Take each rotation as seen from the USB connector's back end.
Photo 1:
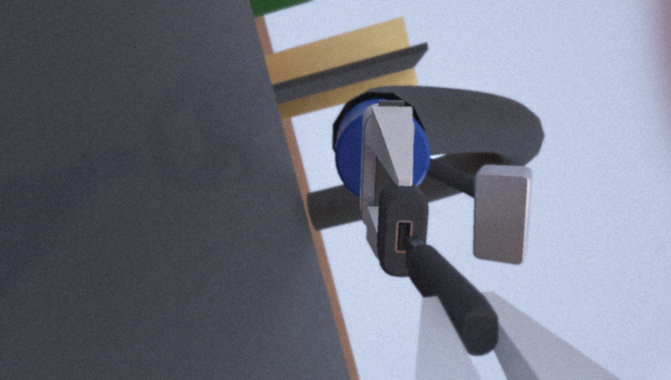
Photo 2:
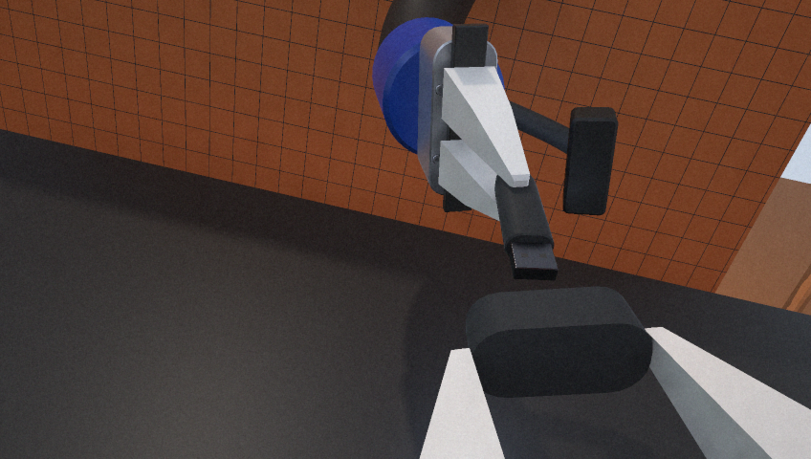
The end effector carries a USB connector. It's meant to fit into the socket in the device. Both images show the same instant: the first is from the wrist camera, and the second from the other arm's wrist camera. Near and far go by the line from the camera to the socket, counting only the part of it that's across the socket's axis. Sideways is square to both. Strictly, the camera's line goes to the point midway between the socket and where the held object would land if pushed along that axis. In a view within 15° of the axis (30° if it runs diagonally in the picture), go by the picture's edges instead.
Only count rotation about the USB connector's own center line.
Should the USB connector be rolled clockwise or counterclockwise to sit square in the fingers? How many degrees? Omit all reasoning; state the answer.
0 degrees
